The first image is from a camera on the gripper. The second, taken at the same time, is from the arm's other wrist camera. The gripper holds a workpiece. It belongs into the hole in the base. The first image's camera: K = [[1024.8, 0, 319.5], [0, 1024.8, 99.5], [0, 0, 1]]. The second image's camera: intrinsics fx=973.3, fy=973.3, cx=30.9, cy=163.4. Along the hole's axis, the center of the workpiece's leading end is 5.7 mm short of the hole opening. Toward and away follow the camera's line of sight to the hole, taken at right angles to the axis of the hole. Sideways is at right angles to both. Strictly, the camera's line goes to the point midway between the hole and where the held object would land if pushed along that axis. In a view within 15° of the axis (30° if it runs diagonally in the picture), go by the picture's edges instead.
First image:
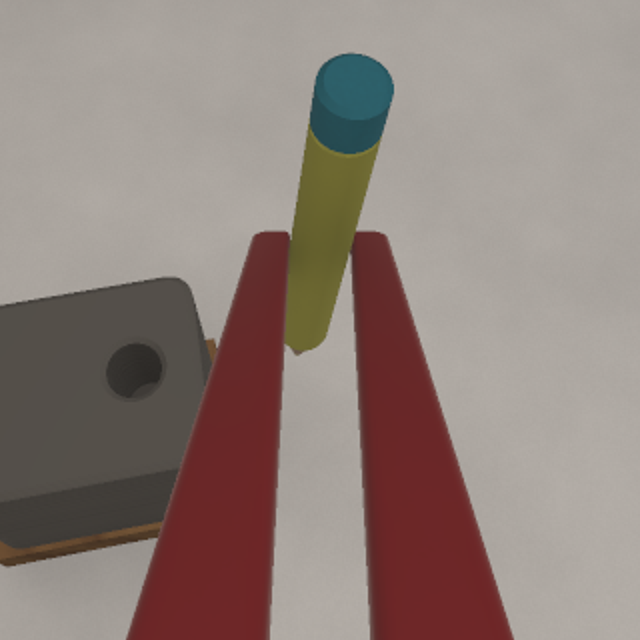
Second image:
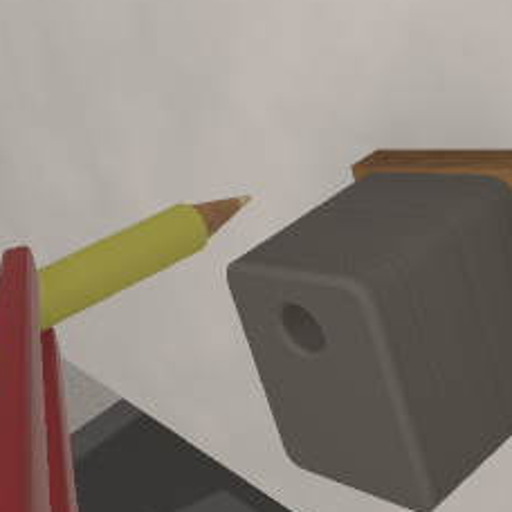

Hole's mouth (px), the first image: x=133, y=368
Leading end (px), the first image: x=296, y=353
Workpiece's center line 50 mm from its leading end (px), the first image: x=316, y=261
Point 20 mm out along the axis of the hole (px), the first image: x=118, y=338
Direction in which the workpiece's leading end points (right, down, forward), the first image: [-0.09, 0.53, 0.84]
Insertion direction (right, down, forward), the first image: [0.00, 0.53, 0.85]
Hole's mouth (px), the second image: x=299, y=331
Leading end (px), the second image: x=249, y=197
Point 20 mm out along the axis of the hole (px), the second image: x=236, y=376
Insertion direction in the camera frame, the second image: [0.79, -0.41, 0.46]
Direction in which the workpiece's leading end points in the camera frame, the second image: [0.81, -0.33, 0.49]
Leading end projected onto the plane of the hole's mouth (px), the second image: x=268, y=185
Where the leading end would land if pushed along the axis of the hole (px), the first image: x=297, y=362

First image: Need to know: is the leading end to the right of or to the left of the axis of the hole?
Right

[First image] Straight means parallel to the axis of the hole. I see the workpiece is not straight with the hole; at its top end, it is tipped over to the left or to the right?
It is tipped to the right.

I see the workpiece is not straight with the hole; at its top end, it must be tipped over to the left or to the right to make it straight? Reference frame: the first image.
It must be tipped to the left.

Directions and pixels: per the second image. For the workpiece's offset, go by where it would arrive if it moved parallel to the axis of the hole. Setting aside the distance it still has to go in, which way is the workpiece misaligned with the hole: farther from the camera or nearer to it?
Nearer
